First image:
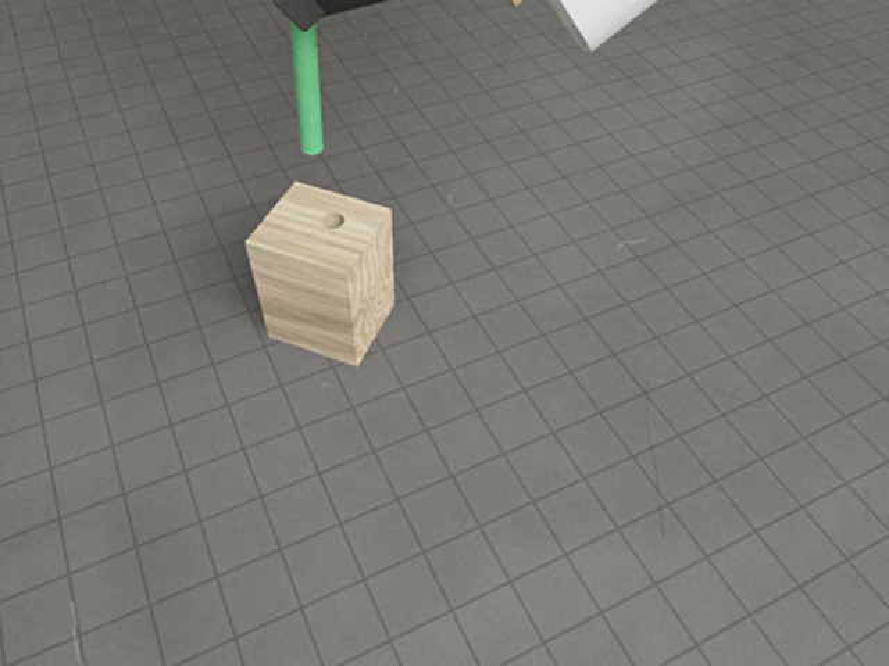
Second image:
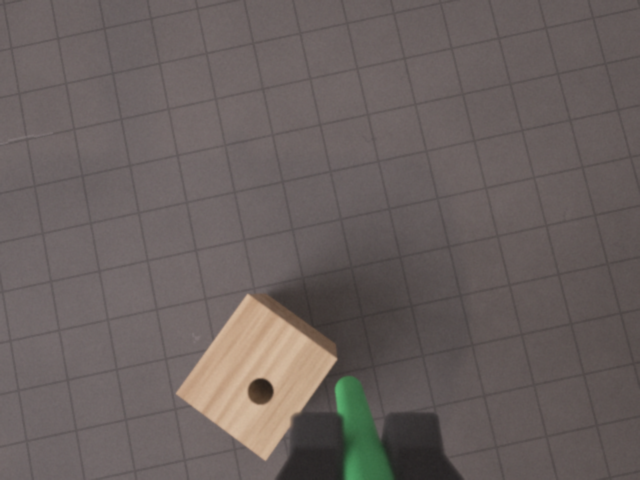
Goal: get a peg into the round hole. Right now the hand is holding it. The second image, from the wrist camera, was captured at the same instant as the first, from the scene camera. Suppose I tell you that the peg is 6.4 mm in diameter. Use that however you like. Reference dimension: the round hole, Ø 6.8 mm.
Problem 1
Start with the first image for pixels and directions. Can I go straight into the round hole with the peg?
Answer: Not yet. Tilt the peg's back end 3° to the left, pivoting on its tip. Shift the peg 3.3 mm to the right and 21.9 mm toward the viewer. Then slide it straight in.
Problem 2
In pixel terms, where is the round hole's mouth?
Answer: (332, 220)
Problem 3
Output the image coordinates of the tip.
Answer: (311, 148)
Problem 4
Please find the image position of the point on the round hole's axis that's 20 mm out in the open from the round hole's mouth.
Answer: (325, 163)
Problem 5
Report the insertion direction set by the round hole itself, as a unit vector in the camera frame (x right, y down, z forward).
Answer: [-0.03, 0.64, 0.77]
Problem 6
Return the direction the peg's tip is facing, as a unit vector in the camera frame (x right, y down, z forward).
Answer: [-0.08, 0.66, 0.75]
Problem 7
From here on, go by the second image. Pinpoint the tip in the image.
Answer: (349, 389)
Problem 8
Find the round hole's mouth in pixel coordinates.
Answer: (260, 391)
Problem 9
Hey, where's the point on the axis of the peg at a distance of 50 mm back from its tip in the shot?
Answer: (366, 465)
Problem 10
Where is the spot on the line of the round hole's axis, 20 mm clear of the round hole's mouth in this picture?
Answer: (249, 407)
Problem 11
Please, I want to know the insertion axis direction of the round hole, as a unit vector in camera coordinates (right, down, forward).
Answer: [0.02, 0.09, 1.00]
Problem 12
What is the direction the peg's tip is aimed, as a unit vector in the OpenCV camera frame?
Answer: [0.00, 0.04, 1.00]
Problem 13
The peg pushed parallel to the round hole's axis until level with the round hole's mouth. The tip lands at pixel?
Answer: (347, 383)
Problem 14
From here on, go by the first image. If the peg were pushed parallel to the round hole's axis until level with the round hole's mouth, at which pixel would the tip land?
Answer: (315, 173)
